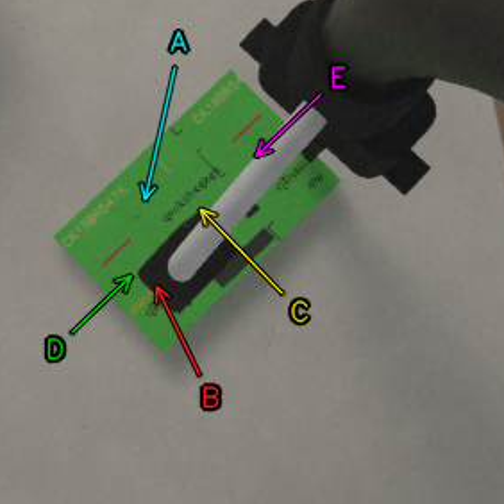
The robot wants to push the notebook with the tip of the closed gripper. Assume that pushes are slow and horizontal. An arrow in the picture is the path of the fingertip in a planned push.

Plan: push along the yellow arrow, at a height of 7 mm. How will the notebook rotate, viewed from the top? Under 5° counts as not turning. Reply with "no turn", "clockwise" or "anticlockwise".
no turn
